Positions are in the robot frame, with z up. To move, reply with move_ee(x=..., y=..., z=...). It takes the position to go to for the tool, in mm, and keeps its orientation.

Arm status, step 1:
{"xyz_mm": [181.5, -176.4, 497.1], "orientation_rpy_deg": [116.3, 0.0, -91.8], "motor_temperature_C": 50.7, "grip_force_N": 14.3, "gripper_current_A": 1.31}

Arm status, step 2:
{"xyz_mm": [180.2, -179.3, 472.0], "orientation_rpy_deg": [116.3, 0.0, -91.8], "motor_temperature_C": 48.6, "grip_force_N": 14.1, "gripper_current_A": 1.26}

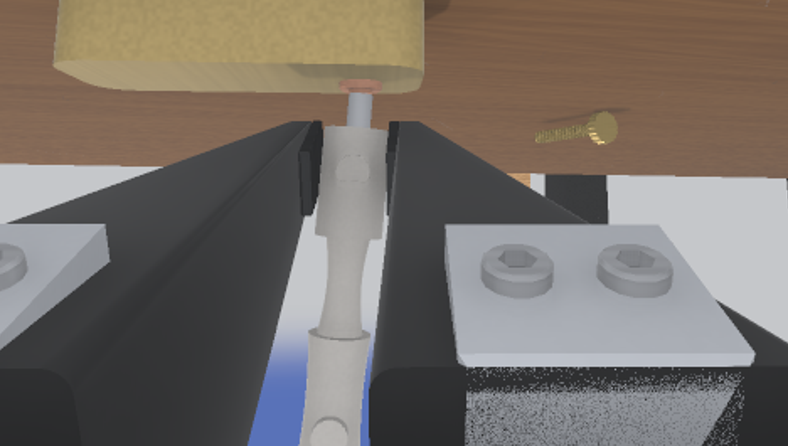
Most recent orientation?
[116.3, 0.0, -91.8]
